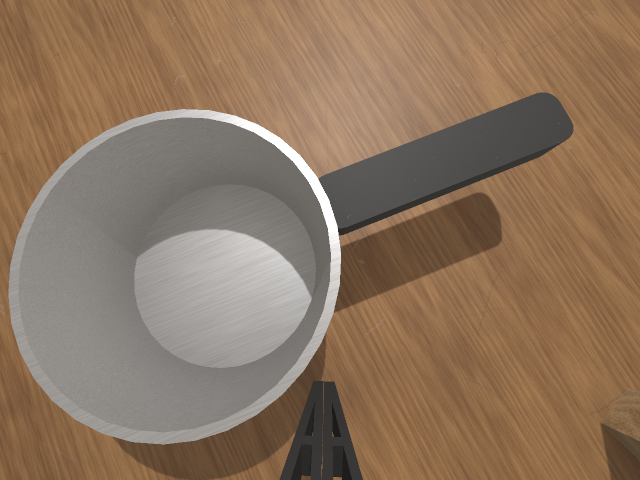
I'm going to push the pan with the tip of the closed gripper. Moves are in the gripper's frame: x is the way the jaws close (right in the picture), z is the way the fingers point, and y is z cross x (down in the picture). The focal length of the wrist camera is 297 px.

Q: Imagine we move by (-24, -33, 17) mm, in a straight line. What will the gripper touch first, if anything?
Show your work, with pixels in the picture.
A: Path of the gripper's tip: (323, 391) to (269, 296)
Height above the table: 32 mm to 32 mm
After 12 mm, a finger hits the pan at (298, 354).
Answer: The pan

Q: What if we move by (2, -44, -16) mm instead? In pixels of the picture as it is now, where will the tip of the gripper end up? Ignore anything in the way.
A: (330, 315)

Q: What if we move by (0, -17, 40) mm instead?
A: (325, 304)

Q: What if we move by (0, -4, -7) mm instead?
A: (323, 396)

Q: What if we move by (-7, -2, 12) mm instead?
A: (308, 365)
